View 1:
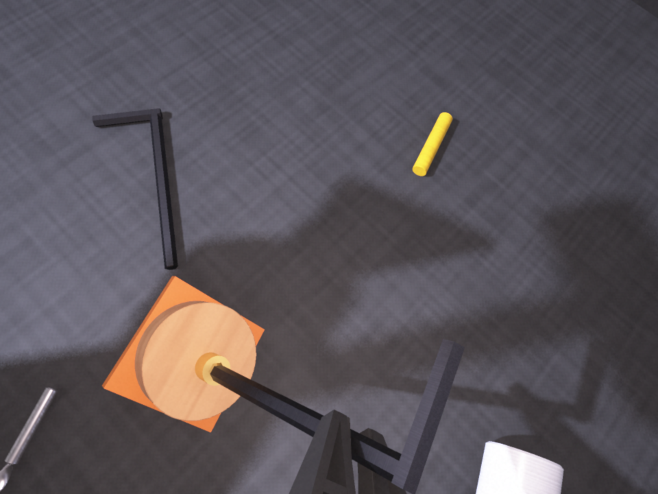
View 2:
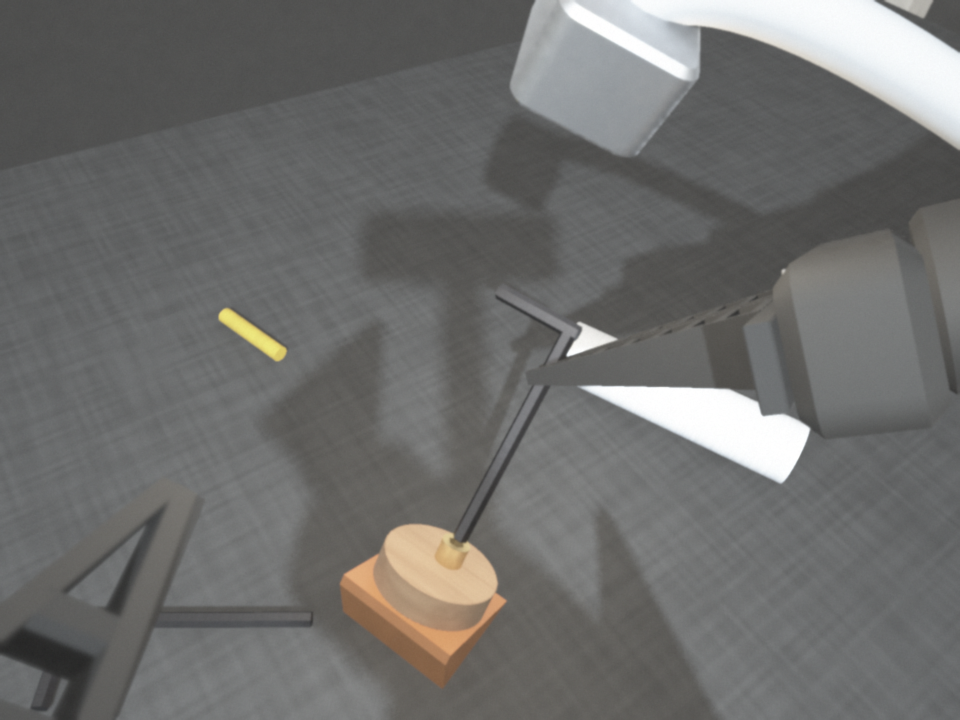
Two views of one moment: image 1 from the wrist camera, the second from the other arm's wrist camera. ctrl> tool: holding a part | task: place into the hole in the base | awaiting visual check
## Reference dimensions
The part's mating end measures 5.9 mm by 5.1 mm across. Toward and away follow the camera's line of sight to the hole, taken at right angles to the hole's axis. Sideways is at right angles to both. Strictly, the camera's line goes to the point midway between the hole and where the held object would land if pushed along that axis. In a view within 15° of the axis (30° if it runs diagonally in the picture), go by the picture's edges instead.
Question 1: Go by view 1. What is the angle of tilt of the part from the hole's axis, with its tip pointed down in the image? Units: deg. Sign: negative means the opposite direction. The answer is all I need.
0
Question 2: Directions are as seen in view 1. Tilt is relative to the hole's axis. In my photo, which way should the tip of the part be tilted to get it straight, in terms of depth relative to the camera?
Away from the camera
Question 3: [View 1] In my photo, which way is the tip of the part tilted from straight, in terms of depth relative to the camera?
Toward the camera
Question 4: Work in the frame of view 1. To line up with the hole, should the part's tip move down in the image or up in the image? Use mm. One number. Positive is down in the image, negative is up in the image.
-1
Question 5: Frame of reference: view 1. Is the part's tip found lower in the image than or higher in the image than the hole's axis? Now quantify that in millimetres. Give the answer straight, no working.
lower, 1 mm
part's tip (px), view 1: [217, 372]
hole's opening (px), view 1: [216, 370]
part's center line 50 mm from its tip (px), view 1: [304, 419]
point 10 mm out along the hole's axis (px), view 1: [227, 376]
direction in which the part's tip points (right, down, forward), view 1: [-0.67, -0.03, 0.74]
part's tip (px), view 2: [459, 539]
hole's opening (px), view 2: [456, 542]
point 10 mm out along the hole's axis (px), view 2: [467, 519]
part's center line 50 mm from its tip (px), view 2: [523, 418]
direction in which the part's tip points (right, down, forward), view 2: [-0.45, 0.88, 0.16]
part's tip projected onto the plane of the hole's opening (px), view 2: [457, 543]
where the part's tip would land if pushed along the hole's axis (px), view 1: [215, 371]
